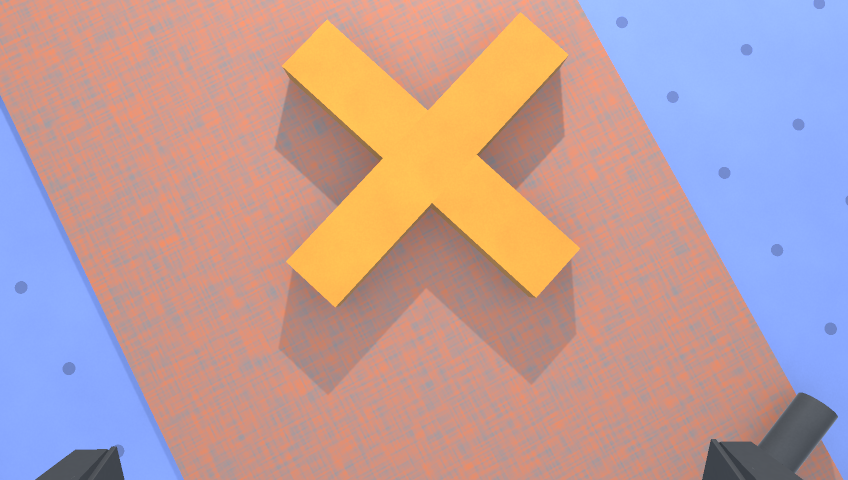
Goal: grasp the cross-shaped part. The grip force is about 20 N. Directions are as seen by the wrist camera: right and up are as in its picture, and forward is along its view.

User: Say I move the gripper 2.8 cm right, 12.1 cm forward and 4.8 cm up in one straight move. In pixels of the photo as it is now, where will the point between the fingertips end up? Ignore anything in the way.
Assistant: (496, 217)

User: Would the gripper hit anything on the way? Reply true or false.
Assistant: false

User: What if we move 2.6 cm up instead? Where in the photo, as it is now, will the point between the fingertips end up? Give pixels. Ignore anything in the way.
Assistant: (416, 317)

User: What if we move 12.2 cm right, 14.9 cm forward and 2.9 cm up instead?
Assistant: (708, 264)

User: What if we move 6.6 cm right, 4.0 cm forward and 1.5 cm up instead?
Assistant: (702, 341)

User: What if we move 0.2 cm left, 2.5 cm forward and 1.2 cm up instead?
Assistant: (407, 370)
